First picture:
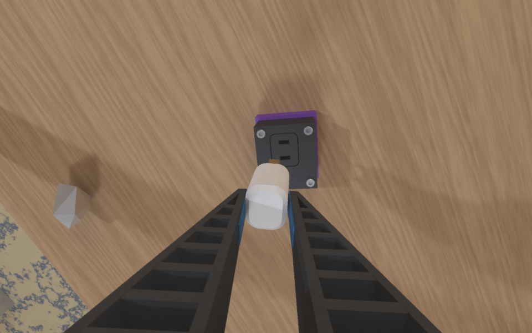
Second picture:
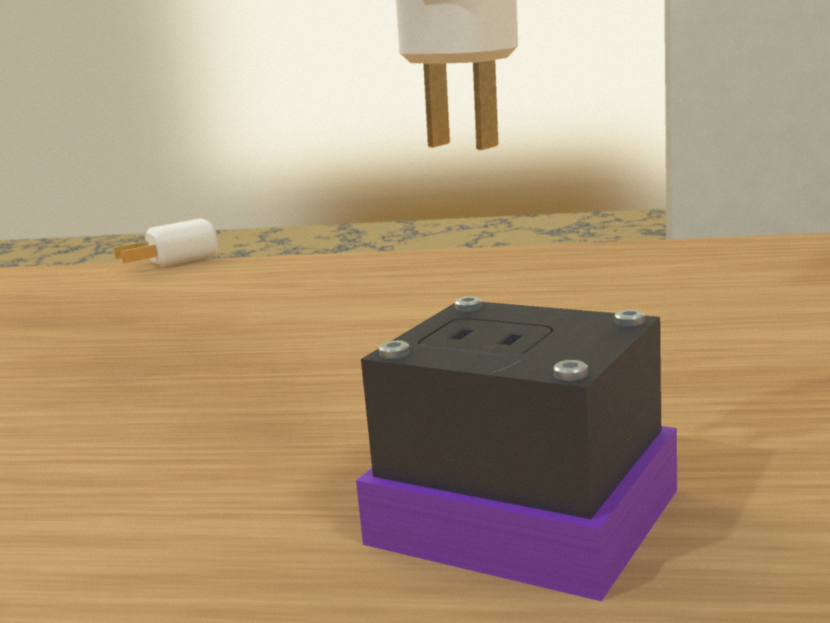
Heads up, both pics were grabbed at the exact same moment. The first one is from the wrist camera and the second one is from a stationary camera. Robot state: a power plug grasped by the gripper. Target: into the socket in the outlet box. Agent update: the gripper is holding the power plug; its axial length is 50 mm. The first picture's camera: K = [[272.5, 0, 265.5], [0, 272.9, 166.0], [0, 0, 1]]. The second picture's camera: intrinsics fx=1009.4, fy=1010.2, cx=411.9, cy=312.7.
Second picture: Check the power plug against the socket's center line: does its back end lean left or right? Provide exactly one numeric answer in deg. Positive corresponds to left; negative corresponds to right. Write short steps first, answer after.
Tip at (462, 147)
20 mm back along its center line: (458, 51)
If it were straight, that would be at (456, 51)
The difference has a component of 2.1 px right
At about 4.81 px/mm, that's 2.1 / 4.81 = 0.4 mm
Its back end leans asin(0.4 / 20) = 1° that way, so its tip points left
So: -1
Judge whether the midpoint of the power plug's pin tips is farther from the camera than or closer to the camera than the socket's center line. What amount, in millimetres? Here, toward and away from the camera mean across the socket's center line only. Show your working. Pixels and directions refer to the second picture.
The second picture: tip at (462, 147), socket at (485, 335)
The first picture: tip at (274, 169), socket at (284, 150)
Let g be the gap along the axis, d the offset away from the second picture's camera, and s the offset to the right in the second picture
s ≈ -2.3 mm
In the second picture it looks 40.6 mm out along the axis: 0.95 g + 0.32 d = 40.6
In the first picture it looks -4.4 mm across the axis (right is positive): 0.75 d + 0.66 s = -4.4
Solving: g = 44.0 mm, d = -3.8 mm
So: 3.8 mm closer
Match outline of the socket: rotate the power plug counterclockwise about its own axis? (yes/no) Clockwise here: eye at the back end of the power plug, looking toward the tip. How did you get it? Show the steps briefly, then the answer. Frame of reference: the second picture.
Across its tip, its midline runs from (436, 145) to (490, 148)
Matched to the socket, that would run from (434, 146) to (492, 147)
So it's rolled about 7° clockwise
So: Yes
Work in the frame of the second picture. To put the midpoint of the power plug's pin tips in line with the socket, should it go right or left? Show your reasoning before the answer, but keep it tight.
Tip at (462, 147), socket at (485, 335)
Gap along the axis ≈ 44.1 mm
Pushed straight in, it lands at (476, 341)
Its miss has a component of 10.1 px left
Scale that way ≈ 4.38 px/mm
Offset = 10.1 / 4.38 = 2.3 mm
So: Right
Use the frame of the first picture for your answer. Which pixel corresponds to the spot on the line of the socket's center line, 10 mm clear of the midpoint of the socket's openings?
(283, 154)
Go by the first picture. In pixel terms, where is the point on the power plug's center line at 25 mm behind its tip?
(270, 186)
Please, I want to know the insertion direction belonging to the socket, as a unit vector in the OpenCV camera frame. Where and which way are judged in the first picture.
[0.11, -0.33, 0.94]
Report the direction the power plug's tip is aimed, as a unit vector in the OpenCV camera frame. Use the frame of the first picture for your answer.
[0.11, -0.35, 0.93]
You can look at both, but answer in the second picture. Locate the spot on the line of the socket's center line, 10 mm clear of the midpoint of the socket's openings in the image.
(483, 294)
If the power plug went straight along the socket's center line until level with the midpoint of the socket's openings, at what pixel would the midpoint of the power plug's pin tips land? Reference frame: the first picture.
(278, 150)
